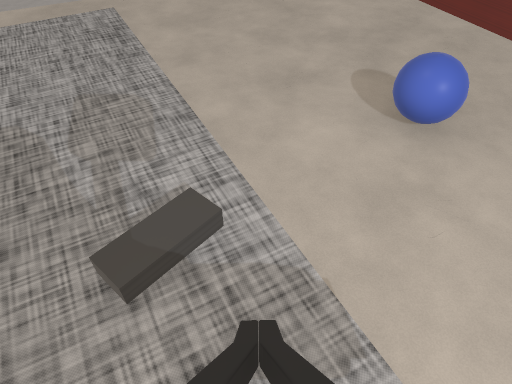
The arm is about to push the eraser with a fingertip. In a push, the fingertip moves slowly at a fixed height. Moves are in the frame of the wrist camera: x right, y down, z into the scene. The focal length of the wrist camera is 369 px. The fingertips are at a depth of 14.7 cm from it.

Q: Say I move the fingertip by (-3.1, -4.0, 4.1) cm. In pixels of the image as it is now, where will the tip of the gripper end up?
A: (198, 223)

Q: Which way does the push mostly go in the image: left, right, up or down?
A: up

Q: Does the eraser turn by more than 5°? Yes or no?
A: Yes
